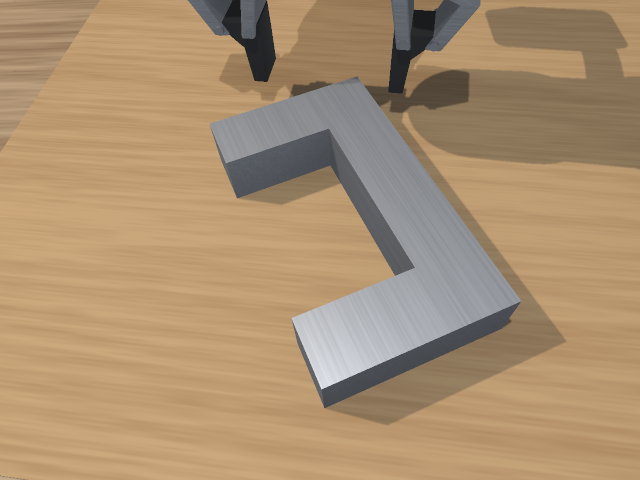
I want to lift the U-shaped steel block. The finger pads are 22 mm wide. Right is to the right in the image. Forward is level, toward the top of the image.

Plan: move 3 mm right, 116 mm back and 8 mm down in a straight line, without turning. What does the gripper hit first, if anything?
The U-shaped steel block
